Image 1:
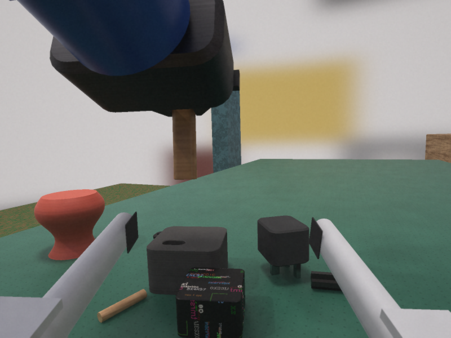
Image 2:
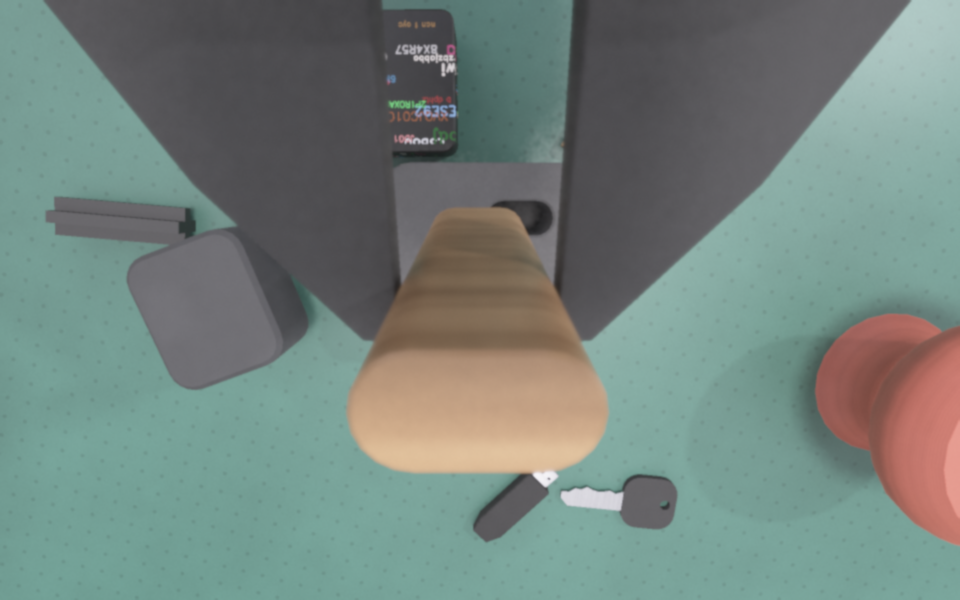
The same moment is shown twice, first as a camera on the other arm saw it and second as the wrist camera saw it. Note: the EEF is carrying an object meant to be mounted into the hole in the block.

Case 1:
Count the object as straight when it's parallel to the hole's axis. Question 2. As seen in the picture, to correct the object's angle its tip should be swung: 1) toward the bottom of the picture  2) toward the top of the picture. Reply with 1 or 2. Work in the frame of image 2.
1
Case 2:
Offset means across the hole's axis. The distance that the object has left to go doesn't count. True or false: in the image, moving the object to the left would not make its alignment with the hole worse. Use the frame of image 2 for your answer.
False
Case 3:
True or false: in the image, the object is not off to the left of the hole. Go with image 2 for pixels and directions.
False
